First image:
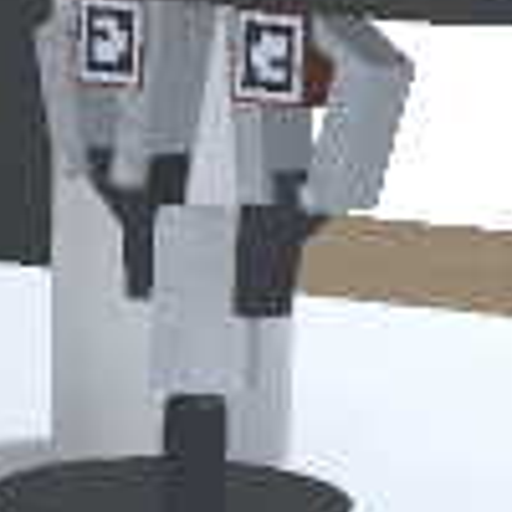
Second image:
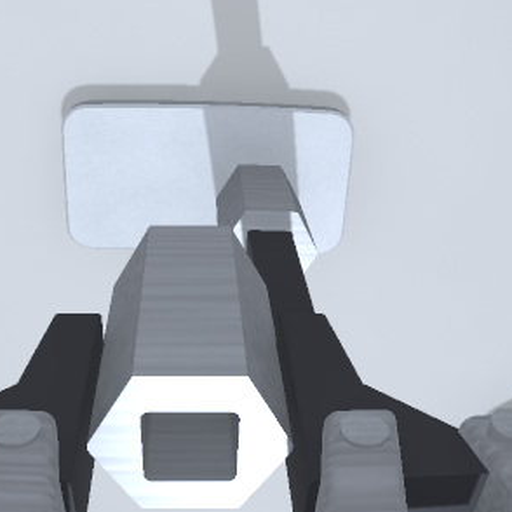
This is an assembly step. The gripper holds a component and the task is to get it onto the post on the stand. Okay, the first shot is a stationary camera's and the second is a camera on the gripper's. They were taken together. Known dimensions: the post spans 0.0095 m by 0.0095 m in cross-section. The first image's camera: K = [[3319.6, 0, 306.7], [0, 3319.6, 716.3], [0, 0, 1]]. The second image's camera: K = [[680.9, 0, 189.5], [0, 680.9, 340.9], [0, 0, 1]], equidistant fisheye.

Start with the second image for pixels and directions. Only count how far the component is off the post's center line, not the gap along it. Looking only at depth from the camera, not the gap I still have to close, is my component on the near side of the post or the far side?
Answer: It's on the near side.

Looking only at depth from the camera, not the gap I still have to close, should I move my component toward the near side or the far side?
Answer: Toward the far side.

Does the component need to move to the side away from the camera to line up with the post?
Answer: Yes

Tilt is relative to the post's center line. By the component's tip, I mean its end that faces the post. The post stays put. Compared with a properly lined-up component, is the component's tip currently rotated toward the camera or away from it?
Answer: The tip is rotated 3° toward the camera.

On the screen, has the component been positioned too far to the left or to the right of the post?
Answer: It has been positioned too far to the left.

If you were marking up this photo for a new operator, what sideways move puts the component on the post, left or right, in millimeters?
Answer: Right, 14.0 mm

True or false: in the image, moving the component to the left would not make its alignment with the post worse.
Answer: False
